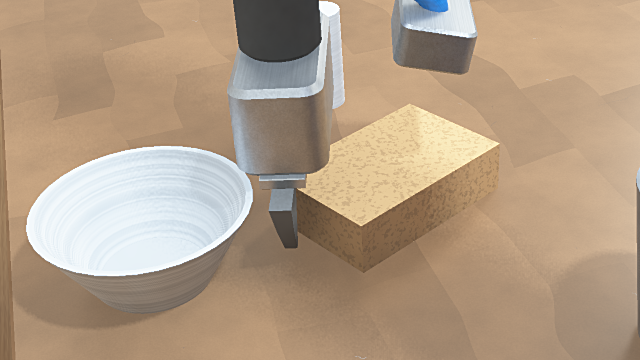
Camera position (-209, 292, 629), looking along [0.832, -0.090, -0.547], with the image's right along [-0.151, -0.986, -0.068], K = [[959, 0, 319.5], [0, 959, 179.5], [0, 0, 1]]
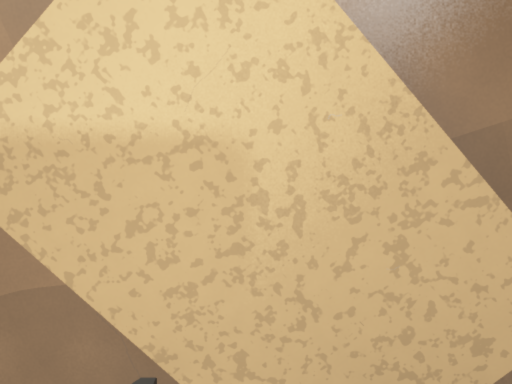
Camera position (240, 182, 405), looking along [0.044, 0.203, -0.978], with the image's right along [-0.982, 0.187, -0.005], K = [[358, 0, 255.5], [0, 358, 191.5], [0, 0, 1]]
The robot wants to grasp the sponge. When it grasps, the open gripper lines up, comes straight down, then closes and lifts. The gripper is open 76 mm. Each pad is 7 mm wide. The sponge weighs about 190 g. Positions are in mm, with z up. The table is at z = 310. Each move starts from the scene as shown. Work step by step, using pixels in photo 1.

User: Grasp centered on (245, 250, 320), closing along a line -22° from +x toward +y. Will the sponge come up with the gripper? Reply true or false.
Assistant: Open fingertips: (292, 236) and (324, 162)
Their height above the table: 10 mm
Way in: clear.
The fingers overlap it by 21 mm from their tips.
They meet a corner or a slope.
That's too steep for friction to hold.
Answer: false

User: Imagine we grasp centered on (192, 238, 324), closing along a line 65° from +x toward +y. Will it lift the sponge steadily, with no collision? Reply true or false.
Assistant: Open fingertips: (277, 234) and (417, 251)
Their height above the table: 14 mm
Way in: a finger hits the bowl at (250, 187).
Answer: false
